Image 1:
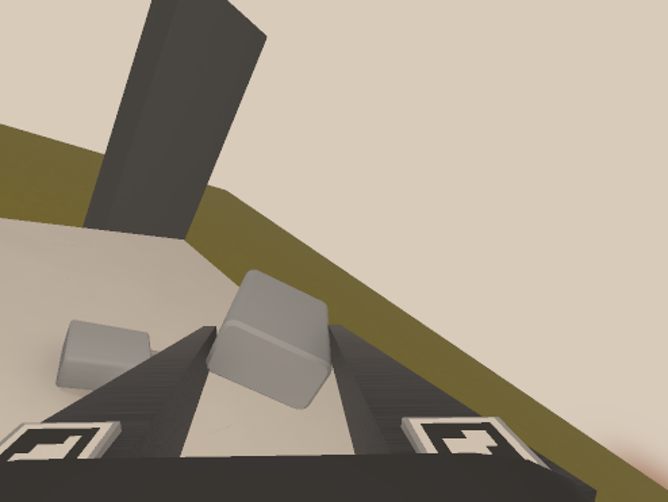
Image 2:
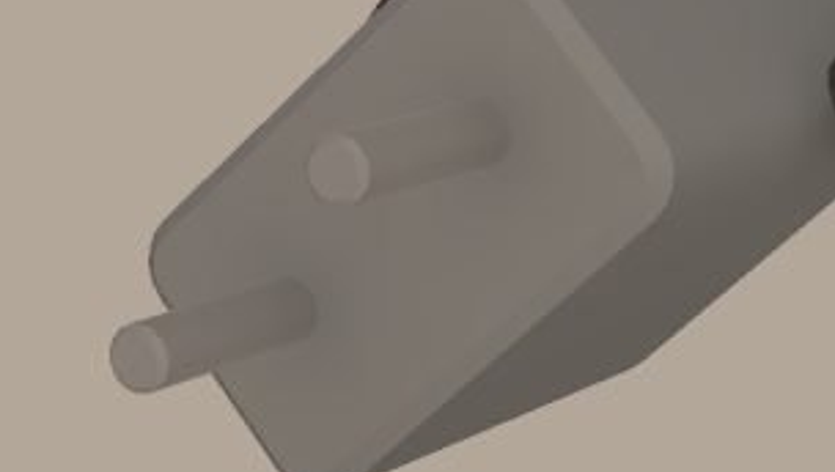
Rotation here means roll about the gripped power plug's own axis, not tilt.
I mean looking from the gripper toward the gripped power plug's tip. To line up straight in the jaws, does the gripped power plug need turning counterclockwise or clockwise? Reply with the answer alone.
Counterclockwise
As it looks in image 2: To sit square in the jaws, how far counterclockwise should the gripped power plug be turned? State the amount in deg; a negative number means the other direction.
-26.4
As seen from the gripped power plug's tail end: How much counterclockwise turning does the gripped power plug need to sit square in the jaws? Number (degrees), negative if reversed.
+26.4
